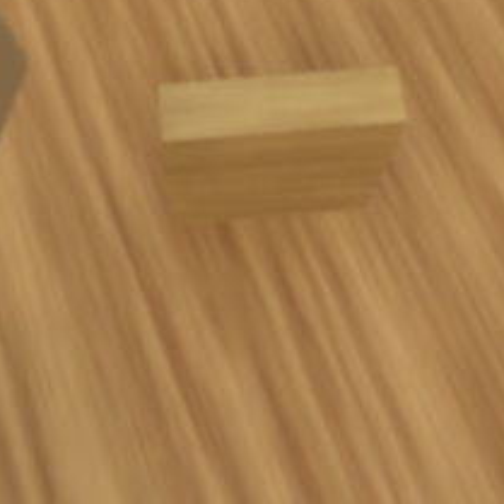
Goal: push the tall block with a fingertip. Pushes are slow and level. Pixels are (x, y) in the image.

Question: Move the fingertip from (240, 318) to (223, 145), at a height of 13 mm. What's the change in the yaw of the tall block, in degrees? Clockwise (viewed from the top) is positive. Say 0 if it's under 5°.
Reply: 42
